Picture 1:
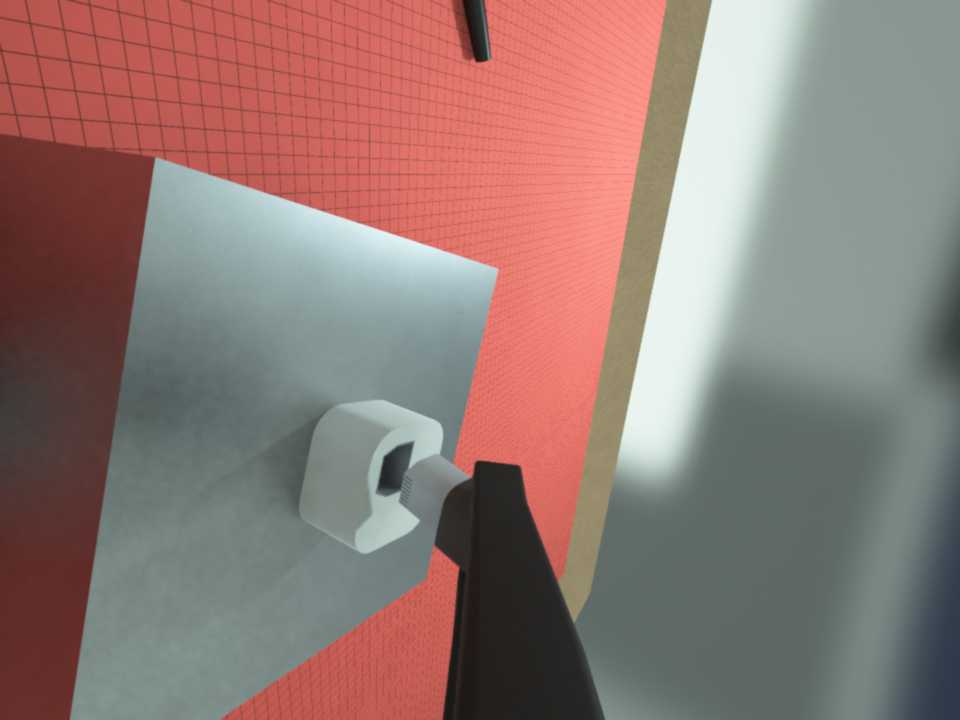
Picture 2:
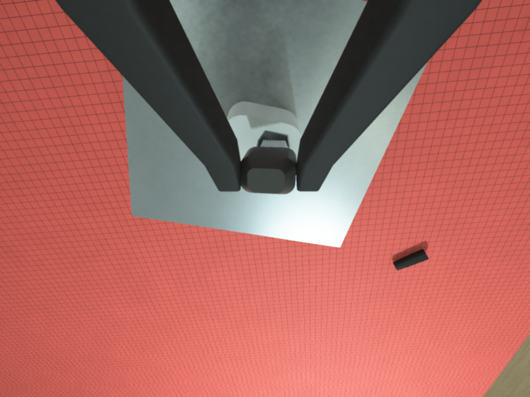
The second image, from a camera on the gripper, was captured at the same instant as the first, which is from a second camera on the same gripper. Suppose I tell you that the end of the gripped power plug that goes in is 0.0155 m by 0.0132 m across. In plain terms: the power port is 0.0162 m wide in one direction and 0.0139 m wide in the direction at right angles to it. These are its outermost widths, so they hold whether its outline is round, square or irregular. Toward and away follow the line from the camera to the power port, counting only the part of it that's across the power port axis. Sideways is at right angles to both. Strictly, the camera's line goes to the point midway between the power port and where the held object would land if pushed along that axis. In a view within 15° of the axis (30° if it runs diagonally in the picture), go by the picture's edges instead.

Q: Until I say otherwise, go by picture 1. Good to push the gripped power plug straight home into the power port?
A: Not yet. Swing the gripped power plug's rear end 10.7° up in the image and 3.6° away from the camera, pivoting on its leading end. Twist it 11.9° clockwise, as seen from its rear end. Then slide it straight in.
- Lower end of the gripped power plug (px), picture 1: [417, 479]
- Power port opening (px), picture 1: [394, 470]
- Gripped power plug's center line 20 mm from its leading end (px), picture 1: [463, 516]
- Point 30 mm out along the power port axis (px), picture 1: [474, 506]
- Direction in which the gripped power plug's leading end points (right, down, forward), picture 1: [-0.74, -0.39, 0.54]
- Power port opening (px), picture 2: [273, 145]
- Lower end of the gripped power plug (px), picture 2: [274, 153]
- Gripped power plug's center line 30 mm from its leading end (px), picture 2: [268, 173]
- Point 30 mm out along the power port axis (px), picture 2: [275, 173]
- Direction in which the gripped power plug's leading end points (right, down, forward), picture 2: [0.10, -0.41, 0.91]
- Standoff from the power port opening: 8.8 mm
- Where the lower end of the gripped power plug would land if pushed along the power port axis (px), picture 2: [273, 146]
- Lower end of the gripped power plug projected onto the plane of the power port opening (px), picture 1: [395, 469]
